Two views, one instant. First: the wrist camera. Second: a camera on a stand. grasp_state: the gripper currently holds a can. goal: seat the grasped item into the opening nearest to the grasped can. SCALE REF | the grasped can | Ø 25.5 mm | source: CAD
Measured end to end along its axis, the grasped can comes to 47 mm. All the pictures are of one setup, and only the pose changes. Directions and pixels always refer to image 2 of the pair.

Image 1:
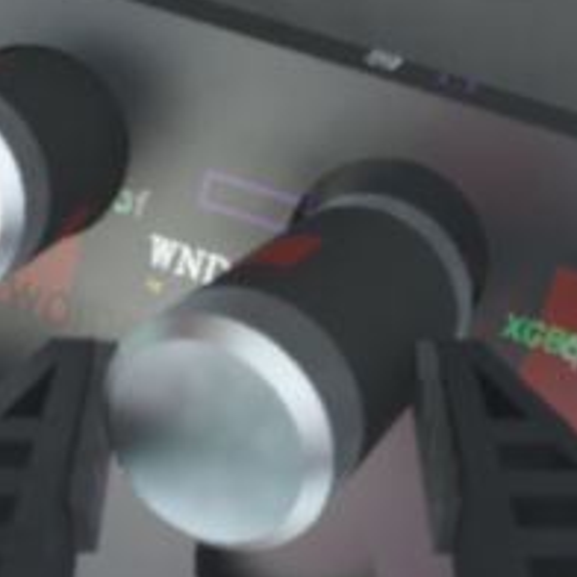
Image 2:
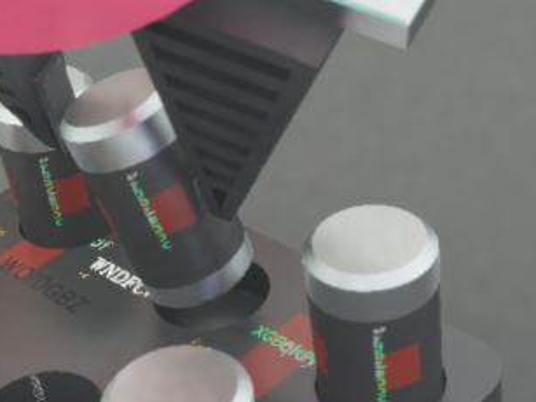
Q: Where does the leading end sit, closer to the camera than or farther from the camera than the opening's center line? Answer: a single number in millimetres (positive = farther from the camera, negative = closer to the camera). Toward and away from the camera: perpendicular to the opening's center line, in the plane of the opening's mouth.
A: -1.8

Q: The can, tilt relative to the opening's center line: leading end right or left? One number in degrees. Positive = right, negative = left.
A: 13.8

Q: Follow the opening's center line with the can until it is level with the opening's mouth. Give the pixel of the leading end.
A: [207, 296]

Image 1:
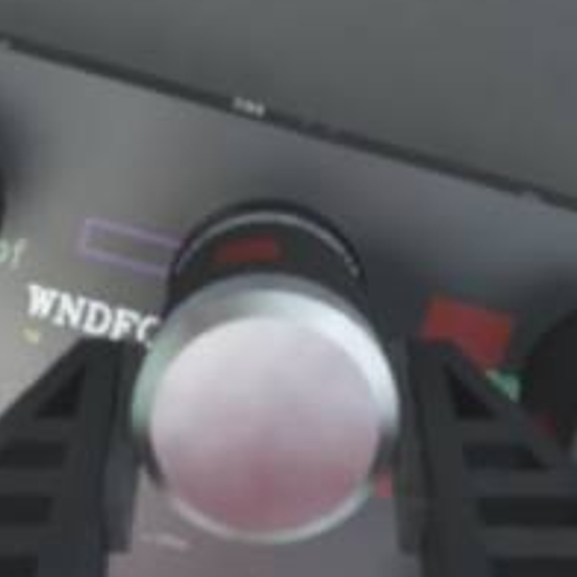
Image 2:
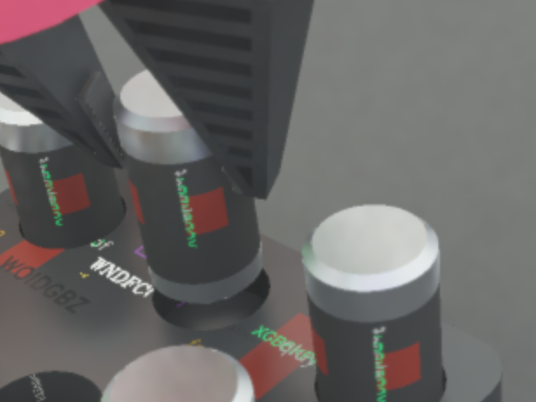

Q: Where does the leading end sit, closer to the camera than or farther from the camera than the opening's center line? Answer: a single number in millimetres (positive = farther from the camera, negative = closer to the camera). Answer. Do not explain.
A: 0.0

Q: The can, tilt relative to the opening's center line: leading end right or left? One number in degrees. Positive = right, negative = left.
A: 0.0

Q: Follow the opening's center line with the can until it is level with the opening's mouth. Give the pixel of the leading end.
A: [211, 290]

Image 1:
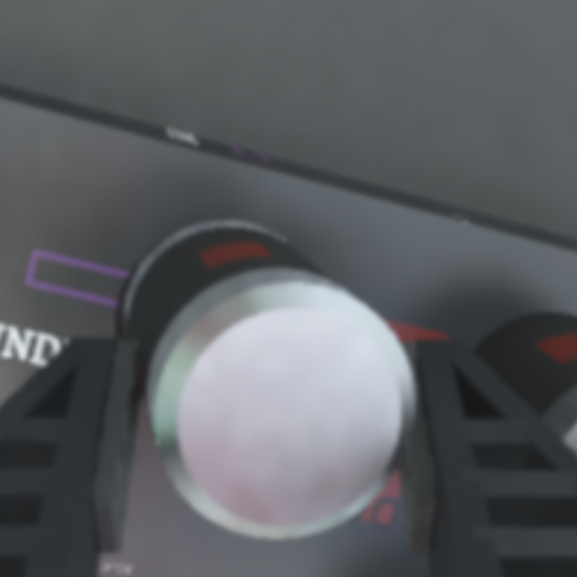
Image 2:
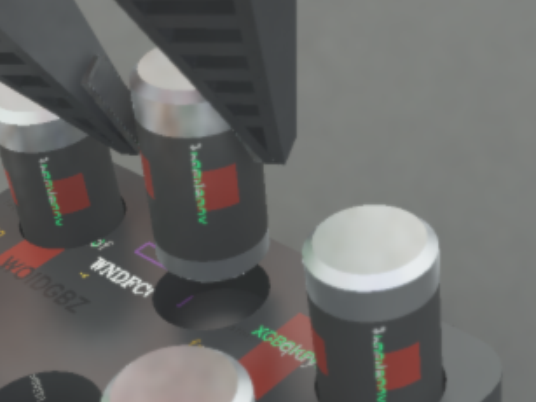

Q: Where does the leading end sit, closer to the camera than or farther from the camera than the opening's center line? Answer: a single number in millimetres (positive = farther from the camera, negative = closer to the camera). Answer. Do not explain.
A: 2.5

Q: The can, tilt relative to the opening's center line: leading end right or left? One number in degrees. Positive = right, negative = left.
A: -2.7

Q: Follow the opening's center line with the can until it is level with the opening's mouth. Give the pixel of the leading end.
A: [219, 282]

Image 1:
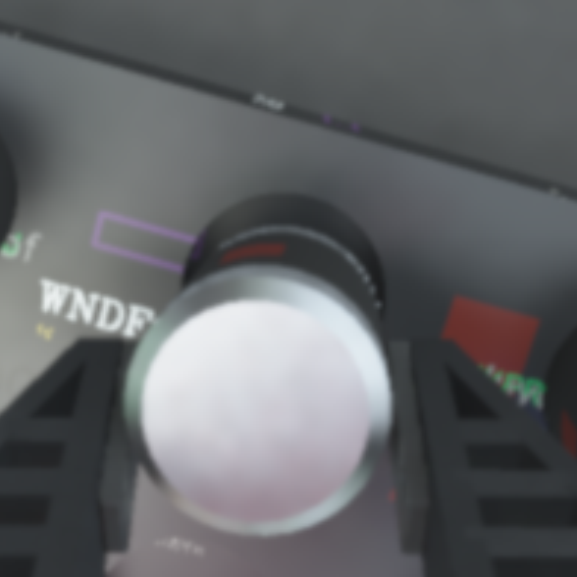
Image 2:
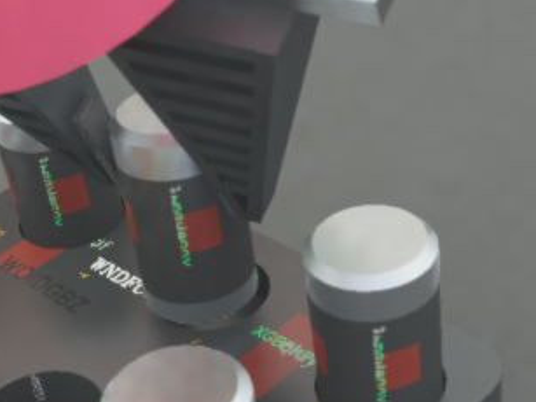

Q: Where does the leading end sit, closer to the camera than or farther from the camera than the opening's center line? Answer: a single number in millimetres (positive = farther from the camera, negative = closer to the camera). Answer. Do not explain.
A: -2.6

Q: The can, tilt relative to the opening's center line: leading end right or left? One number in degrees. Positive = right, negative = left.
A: -0.5

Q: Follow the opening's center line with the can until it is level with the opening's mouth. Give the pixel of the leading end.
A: [203, 299]

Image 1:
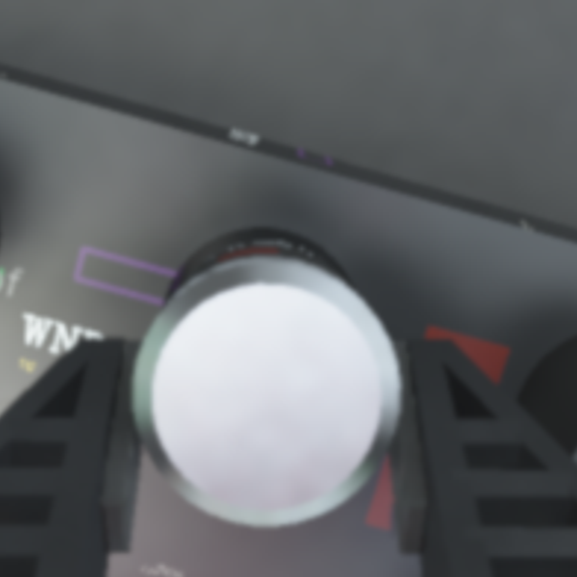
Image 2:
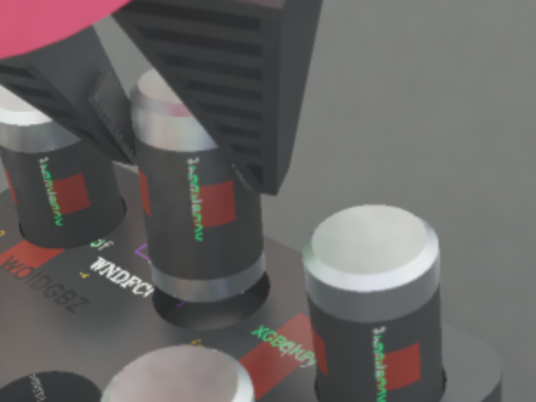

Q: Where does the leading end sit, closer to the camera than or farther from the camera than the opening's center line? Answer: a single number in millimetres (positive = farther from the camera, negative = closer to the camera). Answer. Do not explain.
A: -0.5

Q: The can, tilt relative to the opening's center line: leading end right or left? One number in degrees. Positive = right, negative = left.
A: -4.5

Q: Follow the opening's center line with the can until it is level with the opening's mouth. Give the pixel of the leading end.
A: [211, 292]

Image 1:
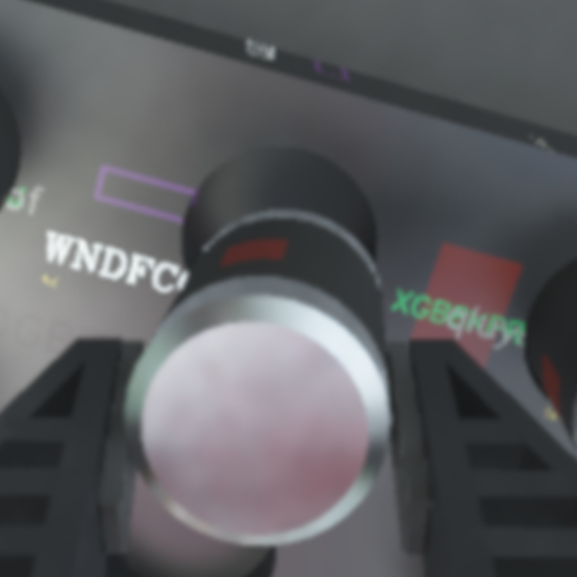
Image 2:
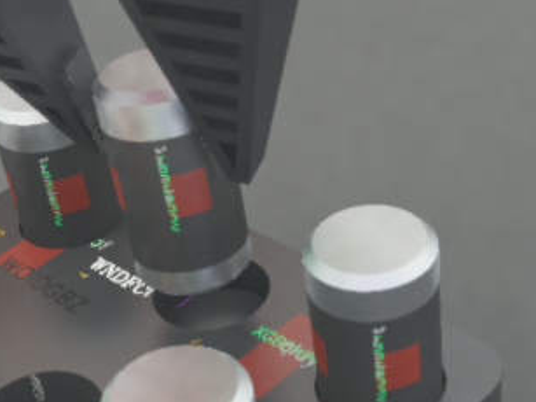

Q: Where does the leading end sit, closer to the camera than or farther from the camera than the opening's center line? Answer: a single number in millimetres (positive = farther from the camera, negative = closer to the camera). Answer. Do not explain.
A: -4.4

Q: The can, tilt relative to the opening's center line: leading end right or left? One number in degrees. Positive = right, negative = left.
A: 1.0

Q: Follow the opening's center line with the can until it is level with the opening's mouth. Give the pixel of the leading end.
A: [203, 304]
